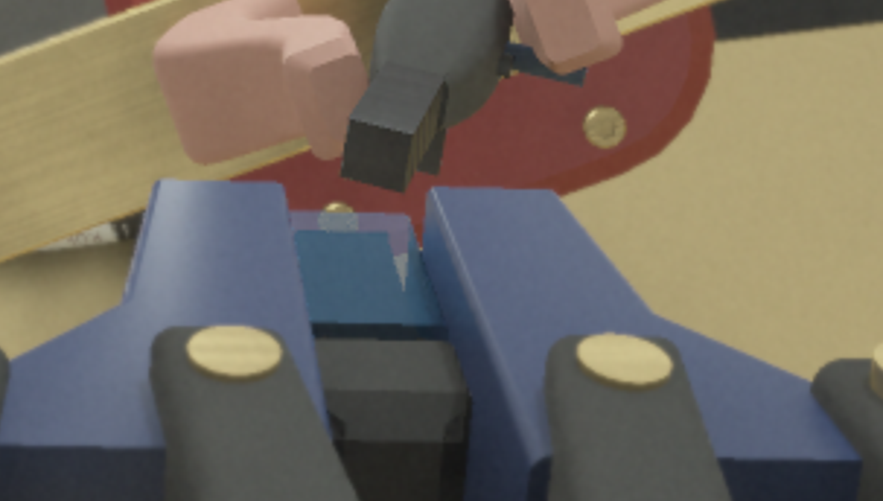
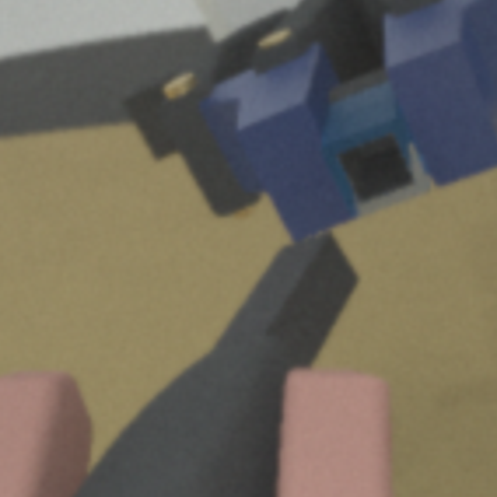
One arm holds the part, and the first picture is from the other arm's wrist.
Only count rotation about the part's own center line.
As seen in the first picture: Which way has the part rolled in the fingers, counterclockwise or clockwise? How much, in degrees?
30° clockwise
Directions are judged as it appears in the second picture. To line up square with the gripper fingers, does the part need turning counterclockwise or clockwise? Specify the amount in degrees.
30° clockwise
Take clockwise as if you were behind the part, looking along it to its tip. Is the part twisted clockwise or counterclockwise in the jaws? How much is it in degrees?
30° counterclockwise
